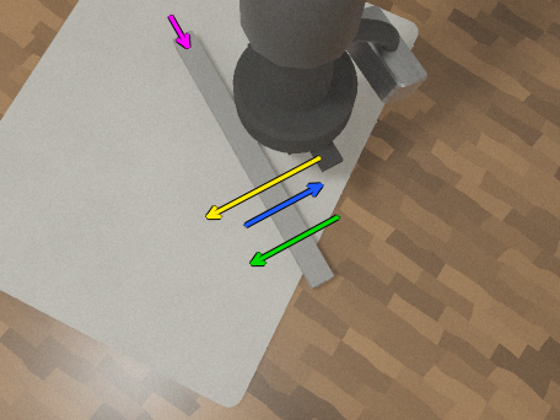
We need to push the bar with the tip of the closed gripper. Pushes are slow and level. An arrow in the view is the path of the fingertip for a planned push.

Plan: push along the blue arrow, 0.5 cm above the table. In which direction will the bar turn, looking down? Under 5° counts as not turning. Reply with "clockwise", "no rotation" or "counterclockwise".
counterclockwise
